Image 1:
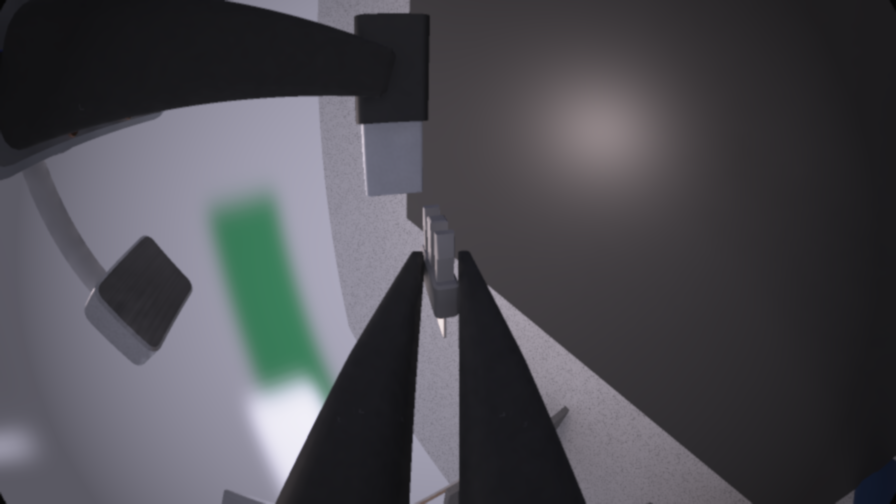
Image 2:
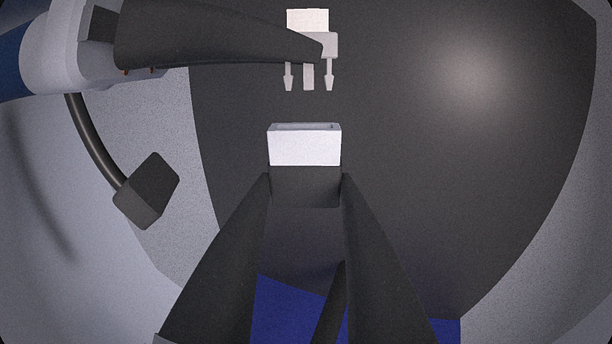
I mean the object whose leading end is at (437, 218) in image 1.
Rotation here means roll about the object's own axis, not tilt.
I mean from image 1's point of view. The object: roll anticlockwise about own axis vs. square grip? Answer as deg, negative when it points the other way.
+15
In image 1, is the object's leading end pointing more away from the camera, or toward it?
toward
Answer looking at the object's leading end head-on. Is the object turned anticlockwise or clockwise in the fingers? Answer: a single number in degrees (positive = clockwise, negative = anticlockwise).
-15
